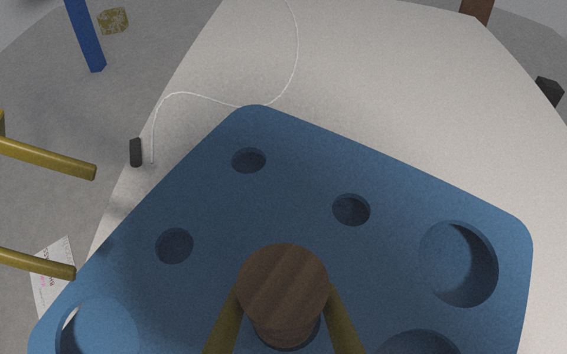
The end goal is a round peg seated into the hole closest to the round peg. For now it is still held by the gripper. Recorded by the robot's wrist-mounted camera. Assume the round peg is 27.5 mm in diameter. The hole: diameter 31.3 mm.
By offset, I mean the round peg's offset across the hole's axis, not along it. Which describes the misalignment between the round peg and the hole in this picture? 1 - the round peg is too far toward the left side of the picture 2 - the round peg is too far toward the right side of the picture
1
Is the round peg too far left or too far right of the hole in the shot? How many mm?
Left, 1.0 mm
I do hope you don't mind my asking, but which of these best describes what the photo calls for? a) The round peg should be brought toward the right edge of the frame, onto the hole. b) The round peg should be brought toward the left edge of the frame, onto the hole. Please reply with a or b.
a
